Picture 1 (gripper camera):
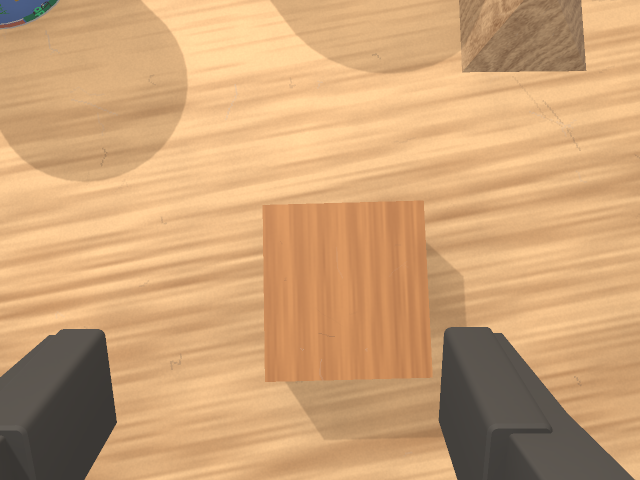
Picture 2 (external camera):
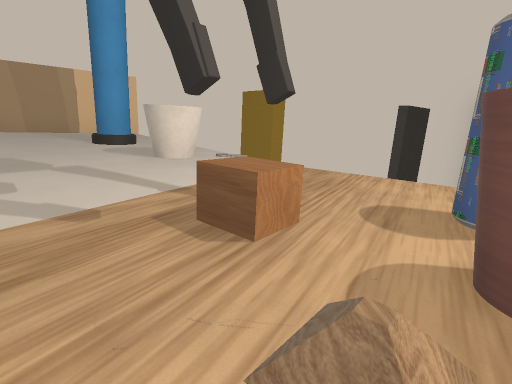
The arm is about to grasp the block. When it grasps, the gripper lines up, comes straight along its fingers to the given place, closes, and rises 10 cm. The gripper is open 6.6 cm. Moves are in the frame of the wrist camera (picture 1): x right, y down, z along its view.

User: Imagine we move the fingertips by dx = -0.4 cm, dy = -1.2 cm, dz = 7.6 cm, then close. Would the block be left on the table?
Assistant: Yes

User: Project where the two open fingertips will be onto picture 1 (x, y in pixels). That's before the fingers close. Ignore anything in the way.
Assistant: (183, 288) and (381, 287)

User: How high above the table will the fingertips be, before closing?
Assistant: 0.9 cm
